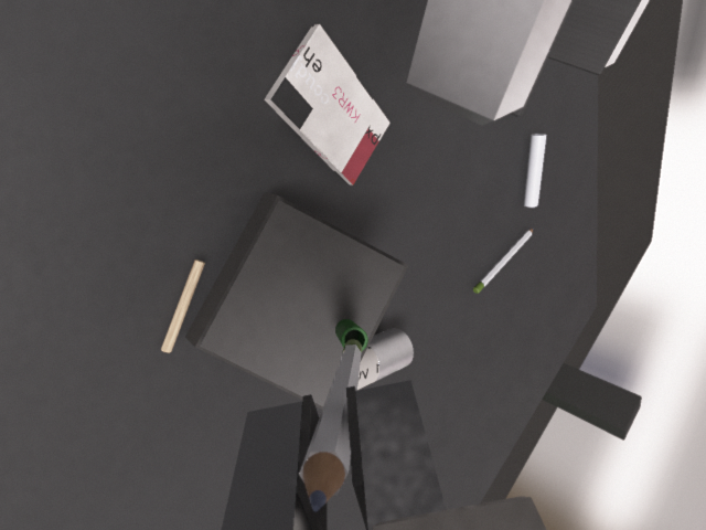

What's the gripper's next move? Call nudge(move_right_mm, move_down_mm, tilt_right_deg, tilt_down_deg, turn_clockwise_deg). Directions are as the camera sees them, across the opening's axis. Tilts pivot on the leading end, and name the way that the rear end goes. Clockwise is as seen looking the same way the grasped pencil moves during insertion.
nudge(1.3, -2.7, 9, -1, 0)
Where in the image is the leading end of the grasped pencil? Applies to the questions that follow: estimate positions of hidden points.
(353, 347)
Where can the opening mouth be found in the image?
(354, 340)
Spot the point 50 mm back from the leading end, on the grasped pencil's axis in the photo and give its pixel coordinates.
(346, 374)
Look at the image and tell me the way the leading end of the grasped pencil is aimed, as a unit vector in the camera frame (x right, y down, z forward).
[0.04, 0.04, 1.00]
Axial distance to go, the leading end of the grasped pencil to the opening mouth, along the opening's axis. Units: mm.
Unclear when looking along the axis: probably 0 to 16 mm. A side view would settle it.
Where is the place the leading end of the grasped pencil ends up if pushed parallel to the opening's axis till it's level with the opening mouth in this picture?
(351, 346)
